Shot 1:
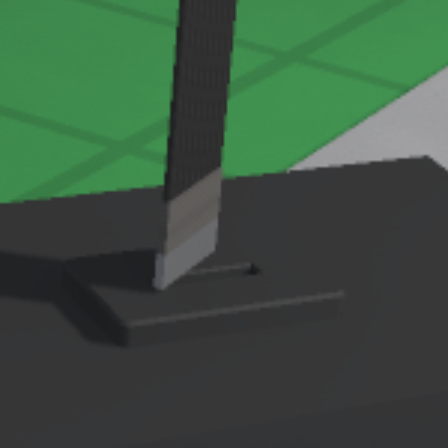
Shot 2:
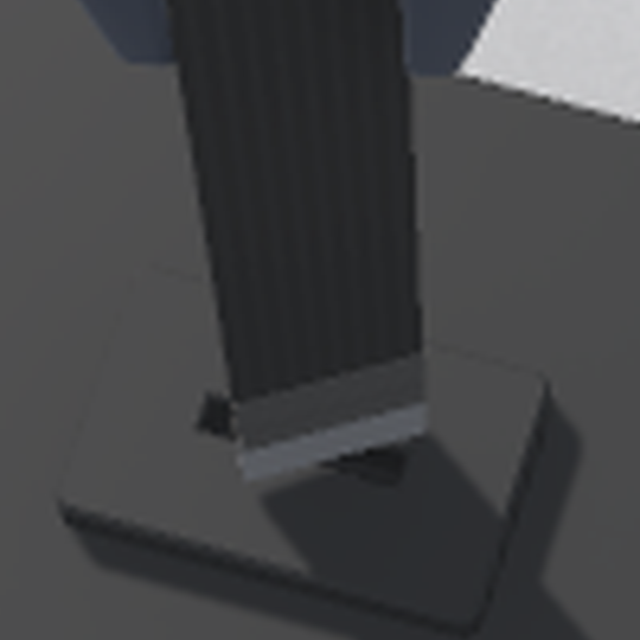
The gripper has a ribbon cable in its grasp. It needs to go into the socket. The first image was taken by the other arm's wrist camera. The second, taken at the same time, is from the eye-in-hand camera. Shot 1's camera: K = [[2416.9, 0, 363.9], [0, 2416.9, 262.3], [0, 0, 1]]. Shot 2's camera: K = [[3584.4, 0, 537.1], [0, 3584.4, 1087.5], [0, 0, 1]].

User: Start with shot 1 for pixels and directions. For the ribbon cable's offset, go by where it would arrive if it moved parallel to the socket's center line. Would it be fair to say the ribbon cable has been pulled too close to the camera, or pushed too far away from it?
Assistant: pulled

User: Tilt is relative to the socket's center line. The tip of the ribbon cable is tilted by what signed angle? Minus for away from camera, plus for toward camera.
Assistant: -4°

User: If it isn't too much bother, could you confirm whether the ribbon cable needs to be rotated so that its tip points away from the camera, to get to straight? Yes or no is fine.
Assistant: No

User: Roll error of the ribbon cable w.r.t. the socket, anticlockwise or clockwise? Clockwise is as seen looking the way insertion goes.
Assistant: Anticlockwise

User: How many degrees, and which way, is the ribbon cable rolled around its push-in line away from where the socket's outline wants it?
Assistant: 34° counterclockwise.
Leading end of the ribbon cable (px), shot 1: [185, 268]
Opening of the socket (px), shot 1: [204, 275]
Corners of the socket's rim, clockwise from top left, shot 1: [148, 277], [250, 264], [259, 272], [156, 286]
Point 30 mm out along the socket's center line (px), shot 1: [229, 5]
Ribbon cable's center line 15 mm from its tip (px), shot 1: [196, 139]
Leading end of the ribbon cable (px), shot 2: [334, 449]
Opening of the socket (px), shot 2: [302, 440]
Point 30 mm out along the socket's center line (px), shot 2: [245, 214]
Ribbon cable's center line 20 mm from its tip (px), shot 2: [318, 291]
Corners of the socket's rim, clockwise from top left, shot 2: [210, 396], [405, 451], [394, 483], [199, 428]
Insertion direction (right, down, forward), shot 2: [0.03, 0.20, 0.98]
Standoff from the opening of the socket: 0.9 mm
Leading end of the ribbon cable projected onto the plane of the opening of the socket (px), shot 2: [335, 455]
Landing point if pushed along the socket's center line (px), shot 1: [184, 276]

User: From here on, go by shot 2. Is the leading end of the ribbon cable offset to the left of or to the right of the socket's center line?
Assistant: Right

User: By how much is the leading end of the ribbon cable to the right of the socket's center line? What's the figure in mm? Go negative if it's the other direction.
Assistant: 1.7
